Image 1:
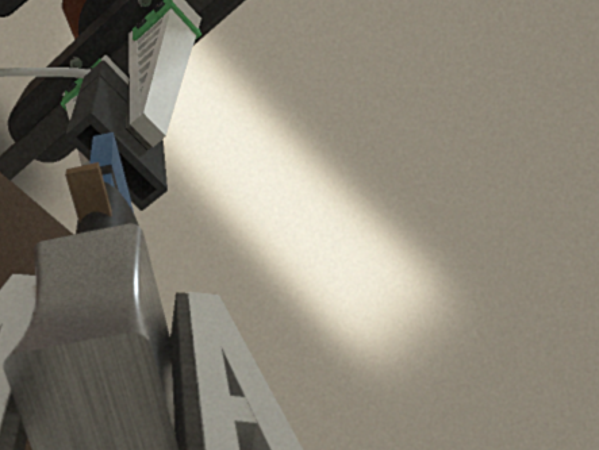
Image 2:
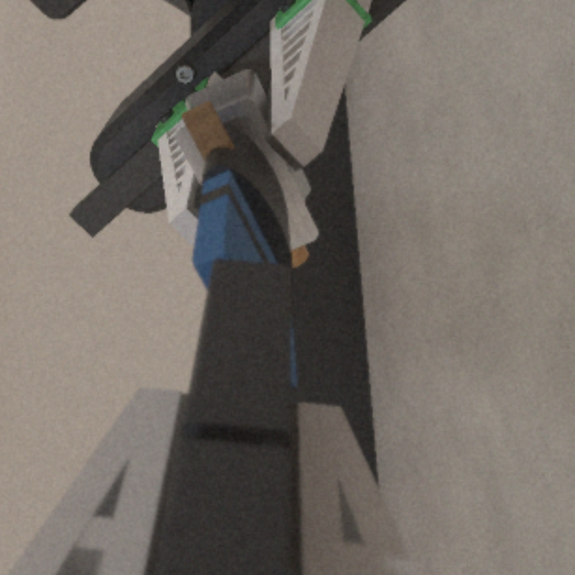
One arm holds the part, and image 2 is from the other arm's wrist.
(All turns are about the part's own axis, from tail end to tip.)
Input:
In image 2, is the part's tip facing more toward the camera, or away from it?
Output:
Toward
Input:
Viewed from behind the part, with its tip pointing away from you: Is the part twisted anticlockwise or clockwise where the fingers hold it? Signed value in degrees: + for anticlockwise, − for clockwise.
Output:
17.8
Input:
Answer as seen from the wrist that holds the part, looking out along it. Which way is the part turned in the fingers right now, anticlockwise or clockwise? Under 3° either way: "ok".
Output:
Anticlockwise
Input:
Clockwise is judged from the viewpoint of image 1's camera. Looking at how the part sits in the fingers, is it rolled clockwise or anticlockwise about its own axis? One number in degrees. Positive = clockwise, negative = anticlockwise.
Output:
-17.8
